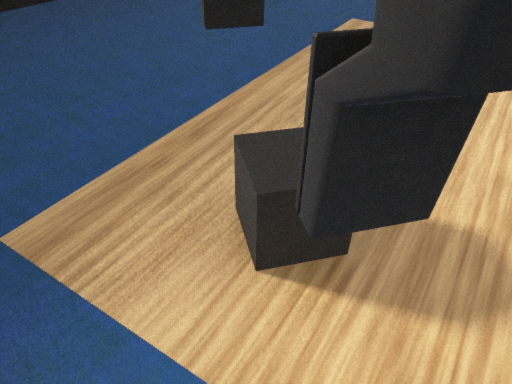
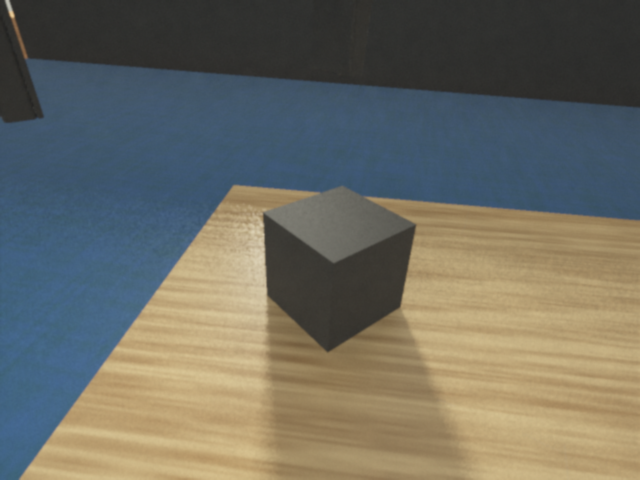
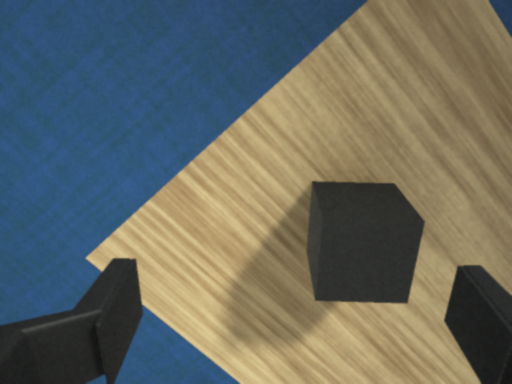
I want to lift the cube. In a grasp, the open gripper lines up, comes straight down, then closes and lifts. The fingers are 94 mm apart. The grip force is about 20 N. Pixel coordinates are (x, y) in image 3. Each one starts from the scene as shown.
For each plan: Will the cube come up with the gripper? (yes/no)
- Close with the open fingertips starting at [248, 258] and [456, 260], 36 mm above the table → yes
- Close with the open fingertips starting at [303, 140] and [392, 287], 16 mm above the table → yes
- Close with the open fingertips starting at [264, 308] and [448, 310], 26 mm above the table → no
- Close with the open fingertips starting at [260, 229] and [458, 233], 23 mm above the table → yes
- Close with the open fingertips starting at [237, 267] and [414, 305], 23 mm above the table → no
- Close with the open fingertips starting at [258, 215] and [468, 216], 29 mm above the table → yes
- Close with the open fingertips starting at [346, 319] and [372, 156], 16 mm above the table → yes
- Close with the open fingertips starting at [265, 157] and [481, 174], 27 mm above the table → no
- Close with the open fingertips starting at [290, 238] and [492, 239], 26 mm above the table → yes
